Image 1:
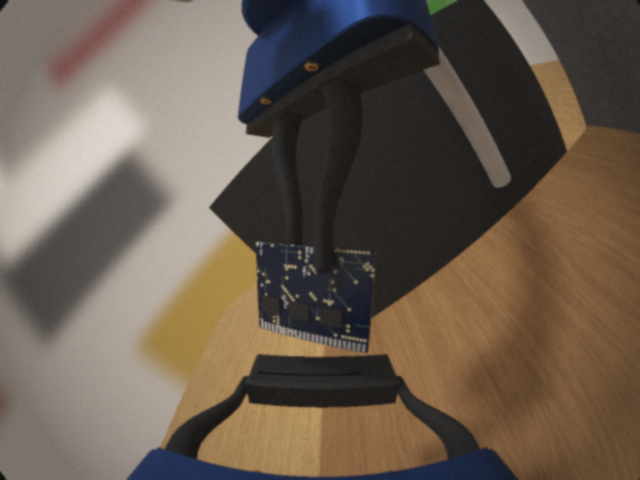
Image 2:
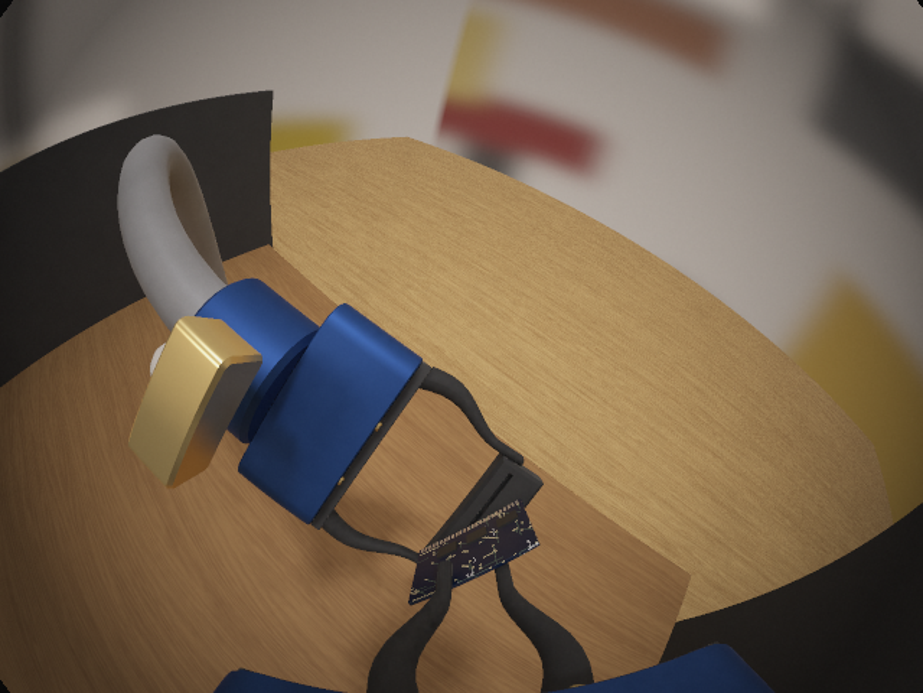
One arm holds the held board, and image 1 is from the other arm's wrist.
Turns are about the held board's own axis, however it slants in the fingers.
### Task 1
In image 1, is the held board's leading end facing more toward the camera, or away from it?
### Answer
Away

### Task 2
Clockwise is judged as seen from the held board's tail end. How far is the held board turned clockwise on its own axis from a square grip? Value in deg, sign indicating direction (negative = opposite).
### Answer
-27.8

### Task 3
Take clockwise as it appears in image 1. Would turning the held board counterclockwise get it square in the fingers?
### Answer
No

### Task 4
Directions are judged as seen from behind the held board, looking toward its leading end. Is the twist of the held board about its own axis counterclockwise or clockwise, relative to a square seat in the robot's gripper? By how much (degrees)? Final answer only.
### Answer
Counterclockwise, 27.8°

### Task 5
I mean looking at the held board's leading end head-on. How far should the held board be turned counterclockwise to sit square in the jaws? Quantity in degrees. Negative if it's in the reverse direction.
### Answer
27.8
